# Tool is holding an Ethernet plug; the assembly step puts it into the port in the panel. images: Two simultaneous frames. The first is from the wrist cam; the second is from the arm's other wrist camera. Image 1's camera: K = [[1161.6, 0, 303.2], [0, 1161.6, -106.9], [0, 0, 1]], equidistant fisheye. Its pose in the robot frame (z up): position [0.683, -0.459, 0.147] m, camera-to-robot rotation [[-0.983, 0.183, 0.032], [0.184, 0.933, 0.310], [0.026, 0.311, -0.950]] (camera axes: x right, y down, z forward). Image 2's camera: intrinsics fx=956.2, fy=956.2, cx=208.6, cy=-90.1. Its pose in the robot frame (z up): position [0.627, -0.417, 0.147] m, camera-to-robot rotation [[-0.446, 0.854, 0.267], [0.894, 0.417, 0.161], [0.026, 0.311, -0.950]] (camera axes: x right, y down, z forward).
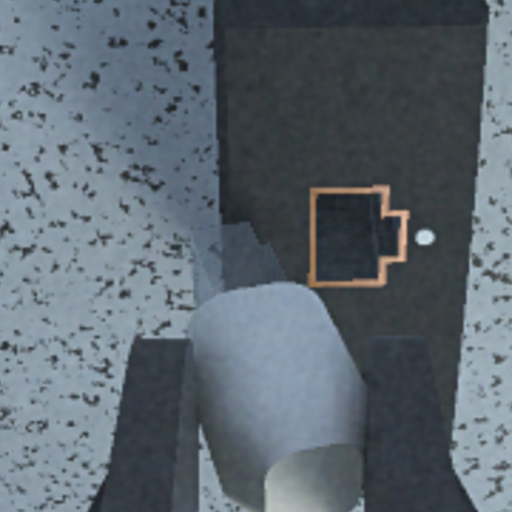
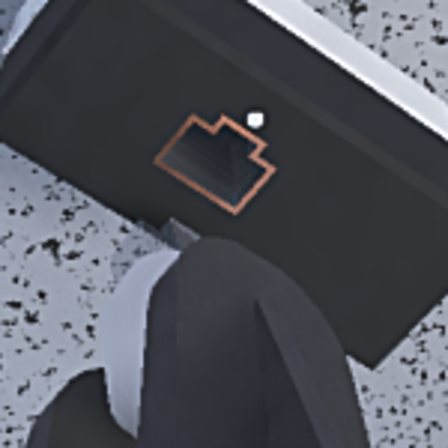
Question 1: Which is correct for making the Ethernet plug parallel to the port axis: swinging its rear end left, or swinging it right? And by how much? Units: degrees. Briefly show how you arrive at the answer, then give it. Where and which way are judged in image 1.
Tip at (220, 266)
30 mm back along its center line: (297, 448)
If it were straight, that would be at (210, 457)
The difference has a component of 87.0 px right
At about 11.06 px/mm, that's 87.0 / 11.06 = 7.9 mm
Its rear end leans asin(7.9 / 30) = 15° that way, so its tip points left
=> 15 deg left

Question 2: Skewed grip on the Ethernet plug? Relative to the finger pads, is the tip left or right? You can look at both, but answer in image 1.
Left

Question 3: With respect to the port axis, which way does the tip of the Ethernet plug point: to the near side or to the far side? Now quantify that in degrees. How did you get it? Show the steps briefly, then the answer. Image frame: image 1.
If it were straight, the Ethernet plug would be seen about 37° from end-on
It's seen about 38° from end-on
Its rear end leans 38 - 37 = 1° to the far side, so its tip points to the near side
=> 1 deg to the near side

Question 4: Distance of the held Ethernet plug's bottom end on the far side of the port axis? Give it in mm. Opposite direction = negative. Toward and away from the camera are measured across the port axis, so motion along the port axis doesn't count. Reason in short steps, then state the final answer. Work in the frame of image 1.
Image 1: tip at (220, 266), port at (348, 238)
Image 2: tip at (160, 260), port at (214, 165)
Let g be the gap along the axis, d the offset away from image 1's camera, and s the offset to the right in image 1
s ≈ -14.4 mm
In image 1 it looks 1.8 mm out along the axis: 0.58 g + 0.81 d + 0.08 s = 1.8
In image 2 it looks -7.8 mm across the axis (right is positive): 0.77 d + 0.64 s = -7.8
Solving: g = 2.5 mm, d = 1.8 mm
=> 1.8
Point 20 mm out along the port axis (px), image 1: (360, 352)
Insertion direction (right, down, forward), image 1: [-0.03, -0.31, 0.95]
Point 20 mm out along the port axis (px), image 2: (220, 266)
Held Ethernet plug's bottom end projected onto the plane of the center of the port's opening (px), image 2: (160, 246)
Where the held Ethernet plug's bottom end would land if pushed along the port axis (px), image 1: (221, 252)
